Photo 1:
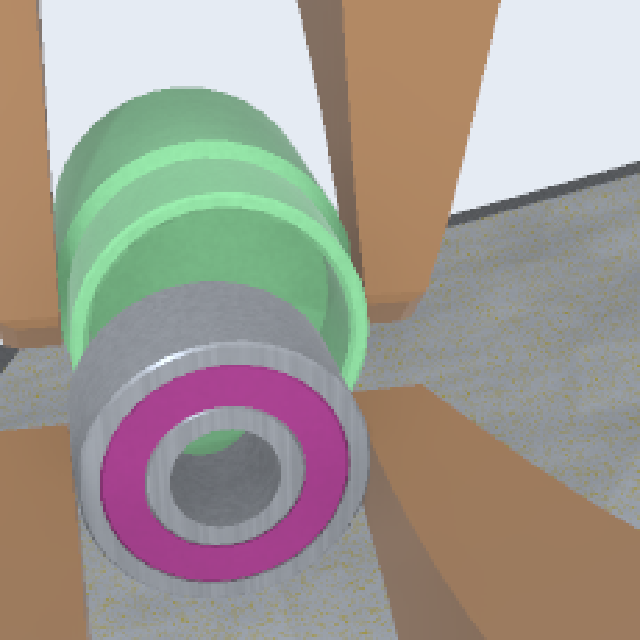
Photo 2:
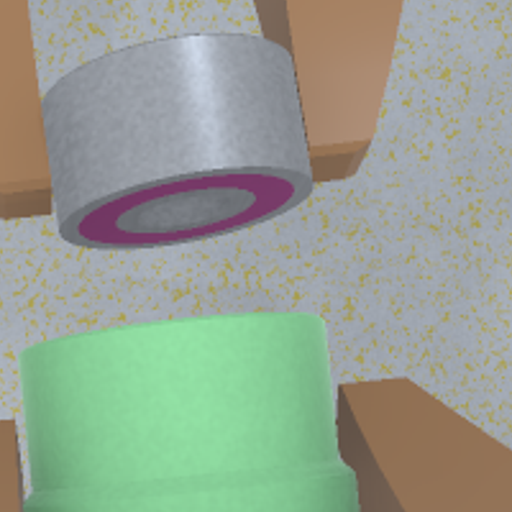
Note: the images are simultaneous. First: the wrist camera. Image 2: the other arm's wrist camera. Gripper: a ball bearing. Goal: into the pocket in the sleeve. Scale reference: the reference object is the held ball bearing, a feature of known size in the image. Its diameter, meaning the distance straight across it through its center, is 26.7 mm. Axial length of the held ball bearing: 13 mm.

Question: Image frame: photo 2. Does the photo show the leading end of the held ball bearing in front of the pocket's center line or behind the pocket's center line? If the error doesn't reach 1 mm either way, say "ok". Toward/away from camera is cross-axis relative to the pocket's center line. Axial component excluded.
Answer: Behind

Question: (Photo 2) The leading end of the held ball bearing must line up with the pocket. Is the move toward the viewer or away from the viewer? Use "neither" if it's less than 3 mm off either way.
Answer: neither

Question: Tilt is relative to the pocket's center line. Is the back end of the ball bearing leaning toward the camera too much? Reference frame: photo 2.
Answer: No

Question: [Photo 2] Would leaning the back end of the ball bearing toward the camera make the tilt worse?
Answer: No

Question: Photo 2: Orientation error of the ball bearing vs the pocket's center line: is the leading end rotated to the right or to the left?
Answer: Right

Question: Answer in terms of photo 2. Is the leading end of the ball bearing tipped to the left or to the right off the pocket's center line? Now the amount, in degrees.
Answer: 3.3° right
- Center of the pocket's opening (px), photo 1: (220, 342)
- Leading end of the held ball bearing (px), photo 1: (202, 409)
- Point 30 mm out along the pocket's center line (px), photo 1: (259, 468)
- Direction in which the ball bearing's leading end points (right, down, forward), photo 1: [-0.11, -0.54, 0.83]
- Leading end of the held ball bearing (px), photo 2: (185, 211)
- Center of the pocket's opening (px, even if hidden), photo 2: (169, 336)
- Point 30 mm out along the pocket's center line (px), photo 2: (138, 46)
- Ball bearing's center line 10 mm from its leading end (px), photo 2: (170, 119)
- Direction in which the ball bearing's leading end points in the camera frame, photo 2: [0.16, 0.99, -0.07]
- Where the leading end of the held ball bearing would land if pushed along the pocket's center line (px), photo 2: (198, 335)
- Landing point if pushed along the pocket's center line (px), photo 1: (190, 359)
